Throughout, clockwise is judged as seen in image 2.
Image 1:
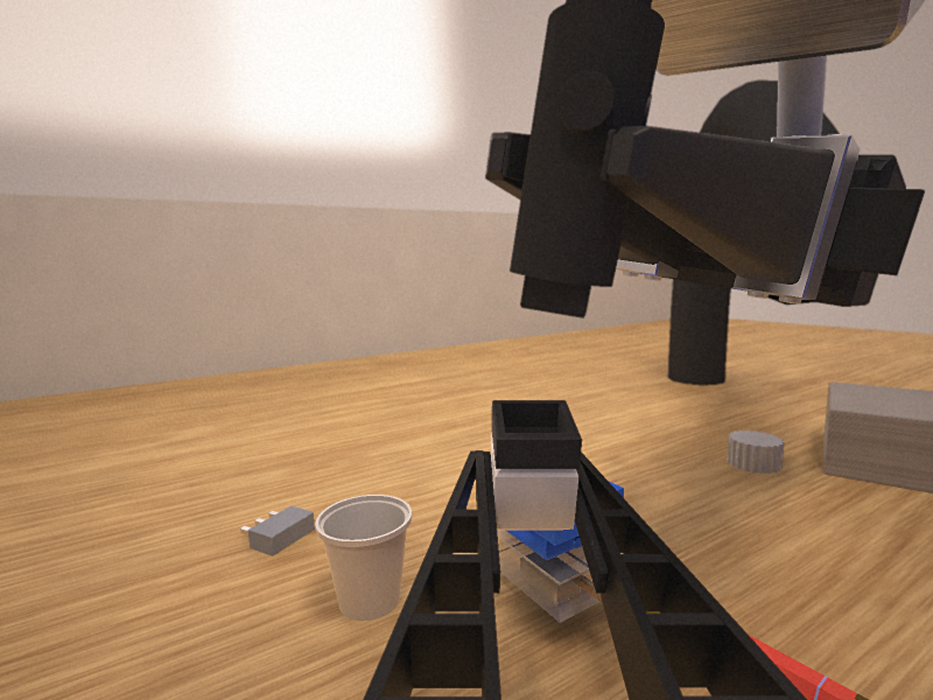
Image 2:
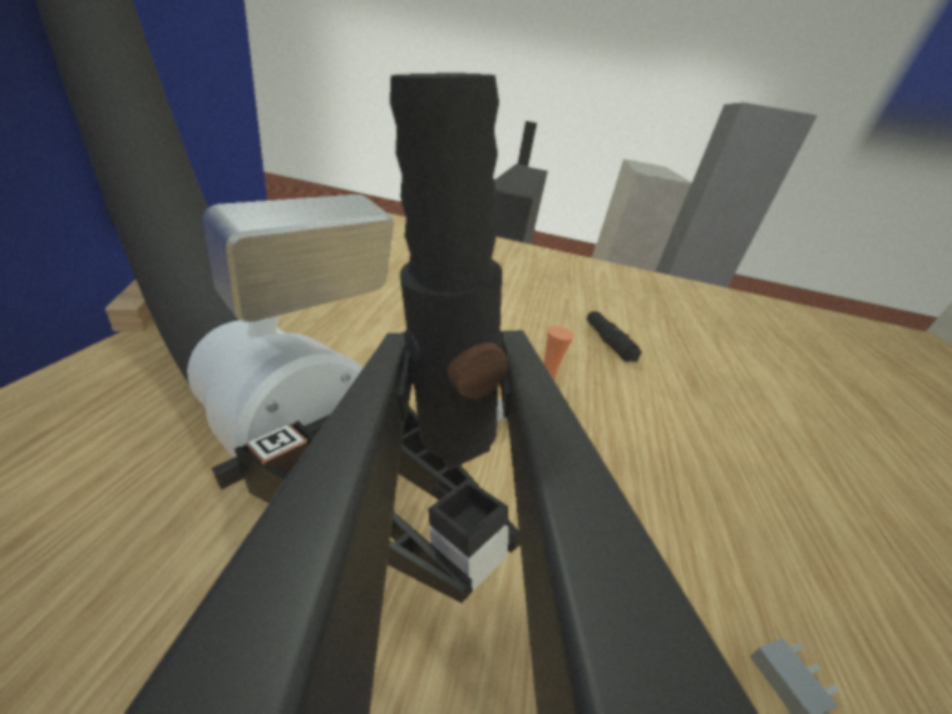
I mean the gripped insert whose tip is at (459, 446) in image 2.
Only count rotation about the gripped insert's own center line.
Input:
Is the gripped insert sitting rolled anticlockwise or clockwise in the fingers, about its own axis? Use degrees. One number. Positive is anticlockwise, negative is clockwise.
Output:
29

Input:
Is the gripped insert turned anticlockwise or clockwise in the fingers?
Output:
anticlockwise

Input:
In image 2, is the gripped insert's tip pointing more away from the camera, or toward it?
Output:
away
